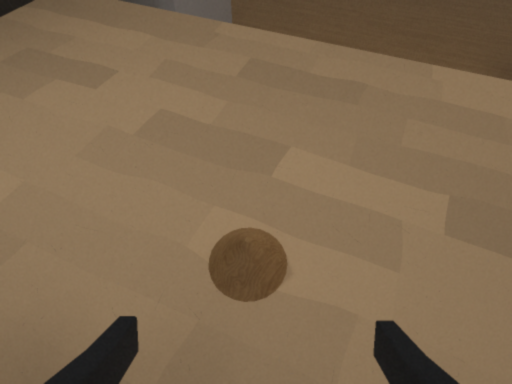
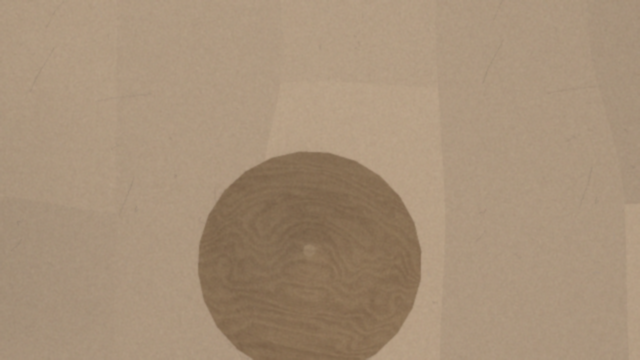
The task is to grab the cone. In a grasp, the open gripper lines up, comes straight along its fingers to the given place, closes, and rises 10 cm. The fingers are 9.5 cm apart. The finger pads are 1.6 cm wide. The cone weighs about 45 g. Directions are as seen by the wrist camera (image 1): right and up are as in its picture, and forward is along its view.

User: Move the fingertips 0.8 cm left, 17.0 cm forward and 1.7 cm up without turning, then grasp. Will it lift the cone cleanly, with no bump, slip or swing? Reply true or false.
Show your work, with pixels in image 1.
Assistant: Open fingertips: (198, 233) and (297, 235)
Their height above the table: 2.3 cm
Way in: clear.
The fingers overlap it by 3.0 cm from their tips.
They meet a corner or a slope.
That's too steep for friction to hold.
Answer: false

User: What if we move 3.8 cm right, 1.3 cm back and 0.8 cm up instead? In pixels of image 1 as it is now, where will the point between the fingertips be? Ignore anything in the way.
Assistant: (362, 330)

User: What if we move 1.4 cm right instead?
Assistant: (289, 336)
